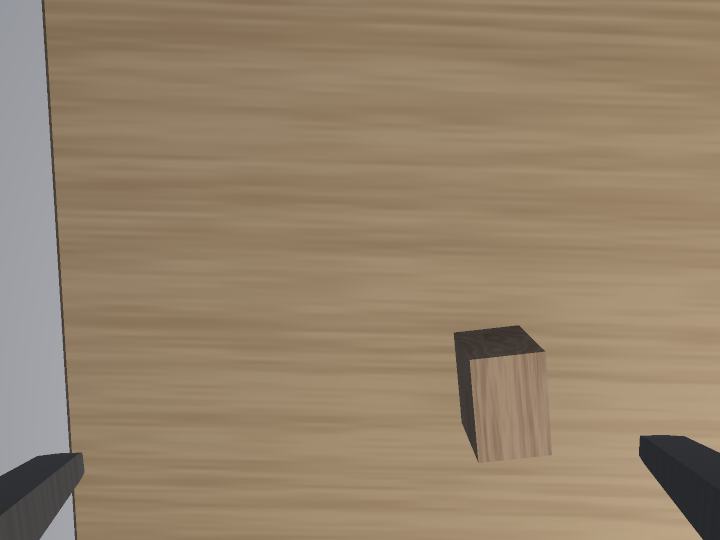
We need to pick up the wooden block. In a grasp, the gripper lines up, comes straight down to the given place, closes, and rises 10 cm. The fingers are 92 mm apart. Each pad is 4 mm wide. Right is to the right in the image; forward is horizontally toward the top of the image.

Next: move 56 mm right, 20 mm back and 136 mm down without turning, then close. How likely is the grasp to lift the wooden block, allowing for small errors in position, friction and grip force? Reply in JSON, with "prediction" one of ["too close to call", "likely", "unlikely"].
{"prediction": "likely"}

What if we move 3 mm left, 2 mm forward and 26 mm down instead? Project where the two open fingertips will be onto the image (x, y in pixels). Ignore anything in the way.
[123, 392] and [566, 378]

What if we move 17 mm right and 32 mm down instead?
[226, 390] and [649, 377]
